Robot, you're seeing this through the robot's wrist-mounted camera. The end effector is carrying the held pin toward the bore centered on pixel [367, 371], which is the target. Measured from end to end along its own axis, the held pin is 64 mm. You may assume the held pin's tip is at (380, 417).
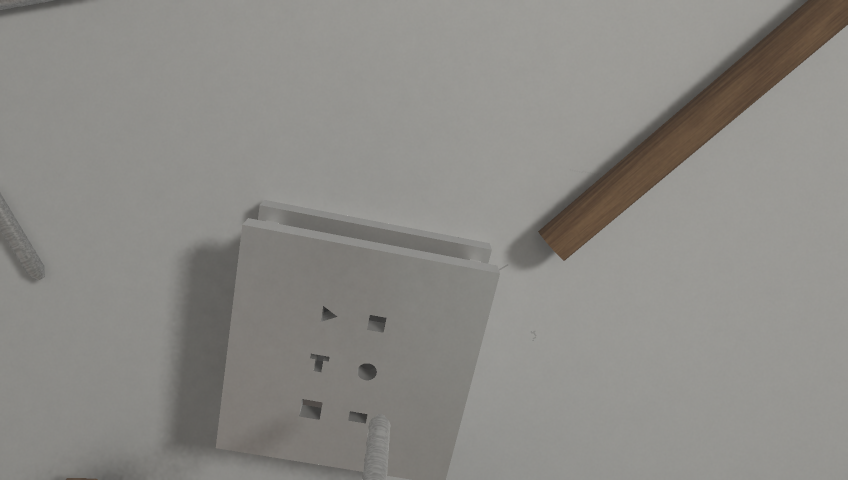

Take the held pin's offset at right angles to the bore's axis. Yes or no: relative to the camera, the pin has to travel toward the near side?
No
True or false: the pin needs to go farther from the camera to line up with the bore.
True
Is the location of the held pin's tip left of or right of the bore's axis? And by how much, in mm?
right, 4.0 mm
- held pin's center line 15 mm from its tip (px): (375, 467)
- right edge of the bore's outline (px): (376, 372)
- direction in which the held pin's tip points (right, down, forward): [-0.01, -0.32, 0.95]
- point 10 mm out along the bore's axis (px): (363, 395)
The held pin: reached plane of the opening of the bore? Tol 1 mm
no
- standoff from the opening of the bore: 22.3 mm
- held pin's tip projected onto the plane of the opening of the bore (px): (385, 362)
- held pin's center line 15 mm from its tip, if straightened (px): (375, 467)
